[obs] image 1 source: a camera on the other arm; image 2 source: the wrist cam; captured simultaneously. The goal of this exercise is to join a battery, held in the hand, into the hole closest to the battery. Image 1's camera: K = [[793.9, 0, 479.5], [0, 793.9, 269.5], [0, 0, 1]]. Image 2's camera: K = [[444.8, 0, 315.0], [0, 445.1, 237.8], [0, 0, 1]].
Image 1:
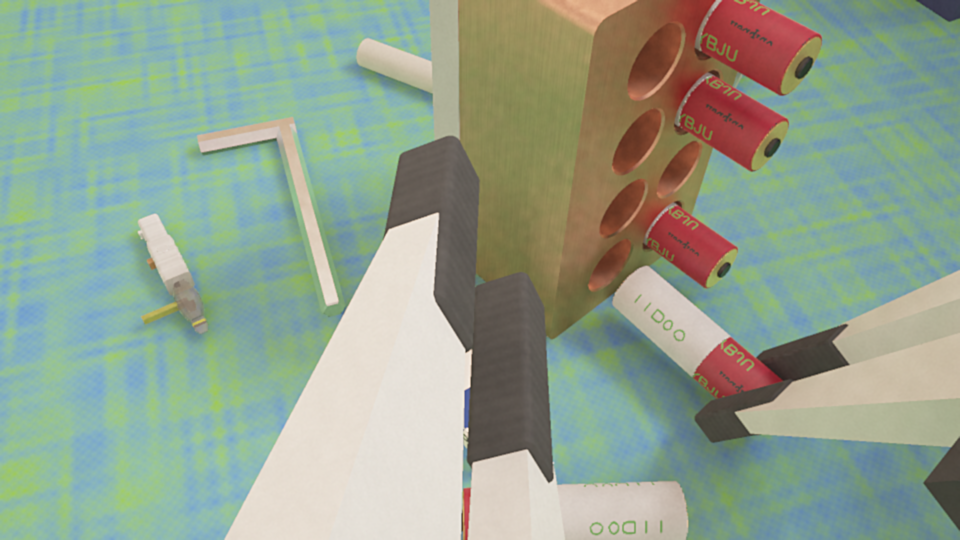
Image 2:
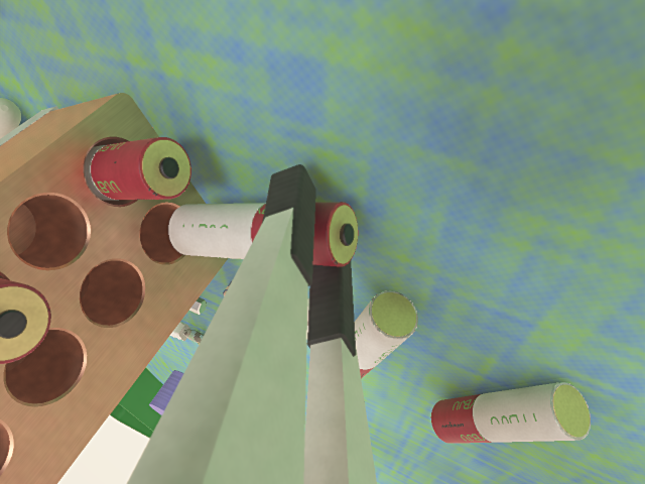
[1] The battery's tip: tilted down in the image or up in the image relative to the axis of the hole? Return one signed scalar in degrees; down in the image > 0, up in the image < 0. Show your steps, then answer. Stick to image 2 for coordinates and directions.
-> Tip at (188, 229)
50 mm back along its center line: (344, 234)
If it were straight, that would be at (337, 237)
The difference has a component of 3.1 px up in the image
At about 4.59 px/mm, that's 3.1 / 4.59 = 0.7 mm
Its rear end leans asin(0.7 / 50) = 1° that way, so its tip points down in the image
Answer: 1

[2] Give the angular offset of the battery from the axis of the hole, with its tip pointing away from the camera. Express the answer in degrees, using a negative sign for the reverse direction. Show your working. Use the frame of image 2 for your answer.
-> If it were straight, the battery would be seen about 38° from end-on
It's seen about 41° from end-on
Its rear end leans 41 - 38 = 3° farther from the camera, so its tip points closer to the camera
Answer: -3

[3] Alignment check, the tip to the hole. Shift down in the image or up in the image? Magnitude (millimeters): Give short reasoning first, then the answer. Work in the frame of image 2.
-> Tip at (188, 229), hole at (167, 233)
Gap along the axis ≈ 7.3 mm
Pushed straight in, it lands at (172, 228)
Its miss has a component of 5.1 px up in the image
Scale that way ≈ 3.46 px/mm
Offset = 5.1 / 3.46 = 1.5 mm
Answer: down, 1.5 mm

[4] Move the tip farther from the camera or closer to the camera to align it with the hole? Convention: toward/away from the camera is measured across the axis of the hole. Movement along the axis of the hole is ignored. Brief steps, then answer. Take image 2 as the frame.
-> Image 2: tip at (188, 229), hole at (167, 233)
Image 1: tip at (630, 285), hole at (611, 265)
Let g be the gap along the axis, d the offset away from image 2's camera, and s the offset downward in image 2
s ≈ -1.5 mm
In image 2 it looks 5.4 mm out along the axis: 0.59 g + 0.81 d + 0.01 s = 5.4
In image 1 it looks 7.4 mm out along the axis: 0.93 g + 0.04 d - 0.35 s = 7.4
Solving: g = 7.3 mm, d = 1.3 mm
Answer: closer

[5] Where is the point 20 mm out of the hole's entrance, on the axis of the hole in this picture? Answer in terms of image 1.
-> (667, 309)

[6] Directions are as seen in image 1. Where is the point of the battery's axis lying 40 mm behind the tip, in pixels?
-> (745, 387)

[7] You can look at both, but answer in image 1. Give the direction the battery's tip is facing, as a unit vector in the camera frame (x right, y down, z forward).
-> [-0.64, -0.63, 0.44]

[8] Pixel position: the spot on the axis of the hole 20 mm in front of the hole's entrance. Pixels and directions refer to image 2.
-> (214, 236)

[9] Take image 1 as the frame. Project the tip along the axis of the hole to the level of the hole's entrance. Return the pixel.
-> (610, 270)
